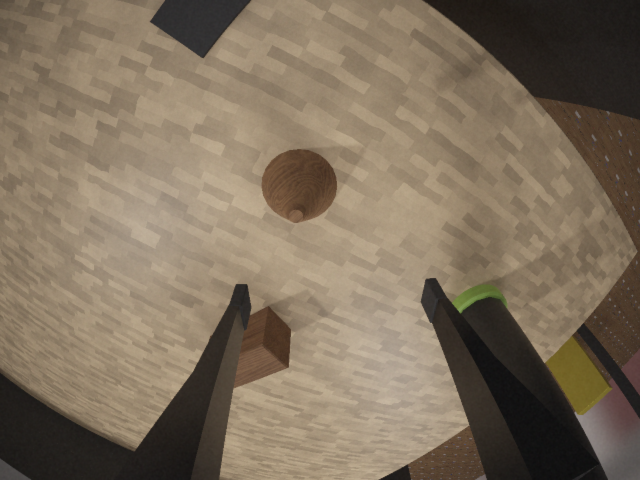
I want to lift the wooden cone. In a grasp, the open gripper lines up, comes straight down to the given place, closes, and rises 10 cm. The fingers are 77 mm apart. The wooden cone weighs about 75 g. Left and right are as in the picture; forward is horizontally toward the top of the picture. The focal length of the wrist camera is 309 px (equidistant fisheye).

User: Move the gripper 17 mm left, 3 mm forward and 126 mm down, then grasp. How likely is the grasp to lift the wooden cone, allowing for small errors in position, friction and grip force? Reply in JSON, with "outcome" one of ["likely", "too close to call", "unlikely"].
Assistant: {"outcome": "too close to call"}

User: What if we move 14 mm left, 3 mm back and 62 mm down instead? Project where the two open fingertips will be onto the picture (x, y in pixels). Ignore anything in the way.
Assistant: (245, 237) and (369, 234)

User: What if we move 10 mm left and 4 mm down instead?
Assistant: (229, 290) and (399, 286)
